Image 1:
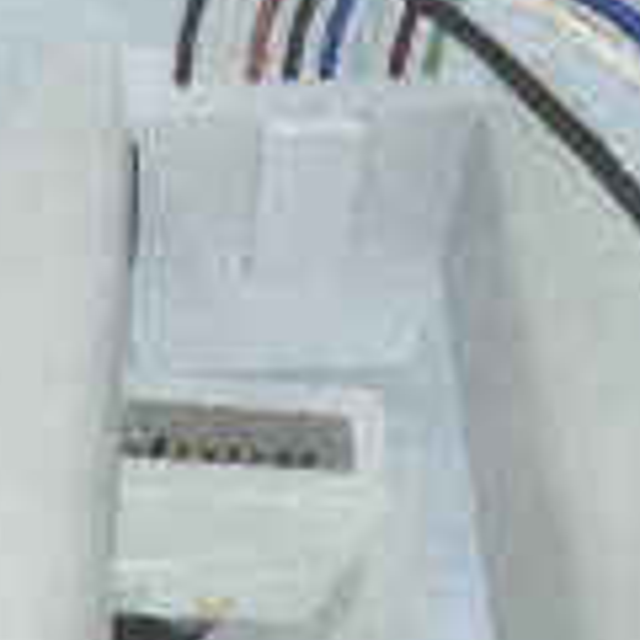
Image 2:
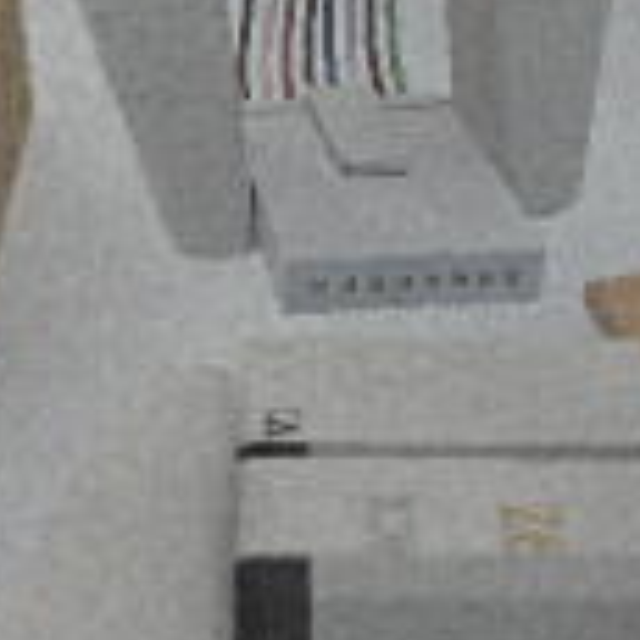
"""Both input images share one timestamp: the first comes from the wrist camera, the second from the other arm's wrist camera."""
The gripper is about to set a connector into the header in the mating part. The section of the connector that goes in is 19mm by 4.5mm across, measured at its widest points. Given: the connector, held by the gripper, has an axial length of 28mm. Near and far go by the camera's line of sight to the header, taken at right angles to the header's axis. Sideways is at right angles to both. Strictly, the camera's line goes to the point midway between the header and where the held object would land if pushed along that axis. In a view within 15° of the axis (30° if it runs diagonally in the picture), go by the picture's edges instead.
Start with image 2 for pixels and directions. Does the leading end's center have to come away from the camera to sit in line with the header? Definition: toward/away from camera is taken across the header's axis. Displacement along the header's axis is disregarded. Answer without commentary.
yes
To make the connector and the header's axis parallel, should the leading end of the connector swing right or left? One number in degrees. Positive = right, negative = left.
-11
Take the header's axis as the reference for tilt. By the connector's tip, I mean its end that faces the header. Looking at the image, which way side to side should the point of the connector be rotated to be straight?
Left
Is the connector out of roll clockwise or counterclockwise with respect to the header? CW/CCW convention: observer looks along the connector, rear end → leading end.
counterclockwise
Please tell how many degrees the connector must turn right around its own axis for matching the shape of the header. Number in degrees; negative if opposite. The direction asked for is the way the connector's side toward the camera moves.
-2
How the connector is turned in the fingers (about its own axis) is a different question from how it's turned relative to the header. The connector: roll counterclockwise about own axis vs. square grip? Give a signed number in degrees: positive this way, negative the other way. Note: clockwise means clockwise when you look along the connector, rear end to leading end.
5
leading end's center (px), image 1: (273, 342)
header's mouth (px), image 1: (230, 435)
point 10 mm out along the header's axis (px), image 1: (264, 367)
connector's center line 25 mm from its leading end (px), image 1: (303, 106)
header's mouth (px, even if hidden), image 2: (440, 404)
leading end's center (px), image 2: (417, 282)
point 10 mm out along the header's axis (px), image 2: (430, 324)
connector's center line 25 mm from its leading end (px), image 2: (341, 137)
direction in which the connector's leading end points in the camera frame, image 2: [0.18, 0.60, -0.78]
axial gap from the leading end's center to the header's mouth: 14 mm
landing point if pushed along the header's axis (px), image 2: (432, 394)
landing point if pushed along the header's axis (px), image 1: (223, 443)
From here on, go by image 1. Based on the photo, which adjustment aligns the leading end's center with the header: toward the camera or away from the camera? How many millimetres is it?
away, 1 mm
